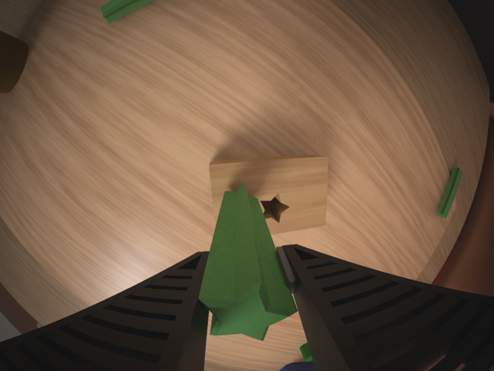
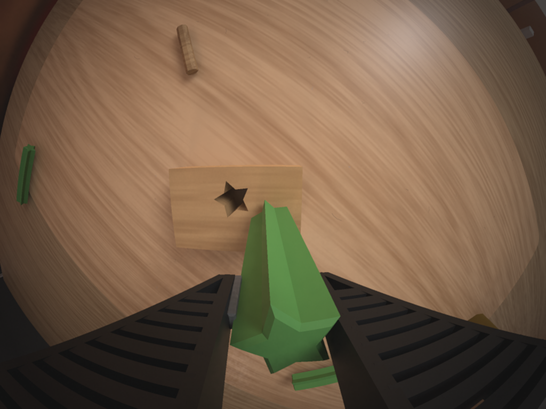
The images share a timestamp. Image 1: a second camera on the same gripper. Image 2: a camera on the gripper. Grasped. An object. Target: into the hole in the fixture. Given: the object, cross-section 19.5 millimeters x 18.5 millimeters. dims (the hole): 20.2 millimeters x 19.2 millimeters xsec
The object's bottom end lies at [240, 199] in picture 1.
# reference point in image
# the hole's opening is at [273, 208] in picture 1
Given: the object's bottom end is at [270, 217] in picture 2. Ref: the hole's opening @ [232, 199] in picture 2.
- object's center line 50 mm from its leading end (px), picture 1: [242, 240]
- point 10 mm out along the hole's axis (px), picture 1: [278, 214]
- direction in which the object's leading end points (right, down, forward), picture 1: [-0.05, -0.21, 0.98]
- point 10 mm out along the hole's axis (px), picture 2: [227, 203]
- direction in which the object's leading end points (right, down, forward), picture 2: [-0.05, -0.21, 0.98]
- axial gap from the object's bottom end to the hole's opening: 2 mm
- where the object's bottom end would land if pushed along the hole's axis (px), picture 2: [271, 216]
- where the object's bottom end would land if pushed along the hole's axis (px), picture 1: [239, 198]
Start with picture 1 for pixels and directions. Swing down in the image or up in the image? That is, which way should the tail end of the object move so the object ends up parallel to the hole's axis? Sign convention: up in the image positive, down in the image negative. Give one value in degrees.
1
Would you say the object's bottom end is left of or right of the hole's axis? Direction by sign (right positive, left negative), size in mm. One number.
-21
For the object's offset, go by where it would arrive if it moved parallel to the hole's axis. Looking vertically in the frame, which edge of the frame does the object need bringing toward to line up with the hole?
The bottom edge
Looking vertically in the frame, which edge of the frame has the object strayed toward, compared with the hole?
The top edge
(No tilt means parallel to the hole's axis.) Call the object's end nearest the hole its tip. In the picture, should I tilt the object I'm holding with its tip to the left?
Yes
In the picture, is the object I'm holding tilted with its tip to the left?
No
